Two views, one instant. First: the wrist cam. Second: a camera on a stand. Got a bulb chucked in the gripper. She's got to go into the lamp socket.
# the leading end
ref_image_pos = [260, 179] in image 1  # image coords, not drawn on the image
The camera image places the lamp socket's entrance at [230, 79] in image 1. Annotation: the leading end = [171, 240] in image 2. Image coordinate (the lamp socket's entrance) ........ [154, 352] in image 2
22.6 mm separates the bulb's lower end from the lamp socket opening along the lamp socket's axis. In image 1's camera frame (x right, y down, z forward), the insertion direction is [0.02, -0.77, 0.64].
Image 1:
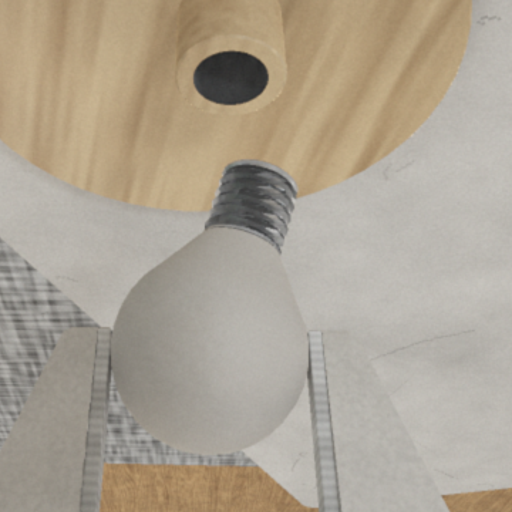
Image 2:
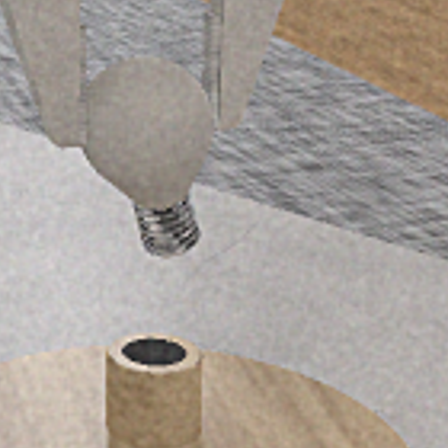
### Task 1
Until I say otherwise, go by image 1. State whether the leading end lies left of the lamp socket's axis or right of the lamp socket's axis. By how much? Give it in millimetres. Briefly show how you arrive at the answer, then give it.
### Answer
Leading end at [260, 179], lamp socket at [230, 79]
Gap along the axis ≈ 22.6 mm
Pushed straight in, it lands at [255, 75]
Its miss has a component of 24.4 px right
Scale that way ≈ 5.88 px/mm
Offset = 24.4 / 5.88 = 4.1 mm
So: 4.1 mm right

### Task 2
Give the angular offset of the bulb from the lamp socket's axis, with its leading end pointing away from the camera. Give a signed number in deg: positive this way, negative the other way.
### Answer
-7
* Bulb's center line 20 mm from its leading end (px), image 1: [224, 299]
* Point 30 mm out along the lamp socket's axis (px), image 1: [234, 223]
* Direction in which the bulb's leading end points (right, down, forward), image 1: [0.30, -0.82, 0.49]
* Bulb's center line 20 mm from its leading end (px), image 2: [152, 156]
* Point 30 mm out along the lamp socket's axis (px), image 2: [155, 208]
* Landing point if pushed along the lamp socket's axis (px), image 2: [170, 347]
